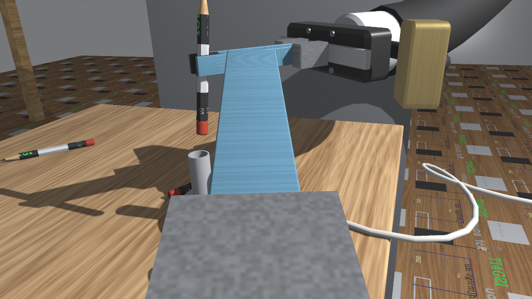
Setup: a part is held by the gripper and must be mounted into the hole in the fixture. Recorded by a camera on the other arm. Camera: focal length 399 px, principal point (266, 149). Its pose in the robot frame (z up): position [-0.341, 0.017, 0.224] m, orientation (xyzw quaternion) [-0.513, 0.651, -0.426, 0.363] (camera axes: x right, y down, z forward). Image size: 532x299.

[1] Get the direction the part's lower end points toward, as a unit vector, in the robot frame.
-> [-0.14, 0.11, -0.98]
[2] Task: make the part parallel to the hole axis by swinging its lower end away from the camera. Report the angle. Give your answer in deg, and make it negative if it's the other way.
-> 8
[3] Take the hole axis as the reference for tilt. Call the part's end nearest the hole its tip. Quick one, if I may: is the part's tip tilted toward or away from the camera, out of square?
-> Toward
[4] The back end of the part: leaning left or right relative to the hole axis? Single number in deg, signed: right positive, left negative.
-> 6
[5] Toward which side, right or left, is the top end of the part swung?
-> right
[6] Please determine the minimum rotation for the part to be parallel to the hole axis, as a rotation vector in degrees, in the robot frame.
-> [-7, -8, 0]
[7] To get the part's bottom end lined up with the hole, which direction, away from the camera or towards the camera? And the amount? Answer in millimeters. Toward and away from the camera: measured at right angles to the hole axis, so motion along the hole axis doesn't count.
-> 14.5 mm away
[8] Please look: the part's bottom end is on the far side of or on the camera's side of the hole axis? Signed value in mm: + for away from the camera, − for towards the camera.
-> -14.5
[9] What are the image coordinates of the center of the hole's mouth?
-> (198, 154)
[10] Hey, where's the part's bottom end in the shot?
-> (202, 134)
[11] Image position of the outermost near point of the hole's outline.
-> (198, 157)
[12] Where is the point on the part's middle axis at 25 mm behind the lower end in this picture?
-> (202, 101)
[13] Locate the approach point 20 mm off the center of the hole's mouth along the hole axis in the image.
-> (196, 131)
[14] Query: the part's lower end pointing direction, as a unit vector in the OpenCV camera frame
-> [-0.05, 0.97, 0.22]
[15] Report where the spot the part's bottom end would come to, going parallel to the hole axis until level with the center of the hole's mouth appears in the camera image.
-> (204, 160)
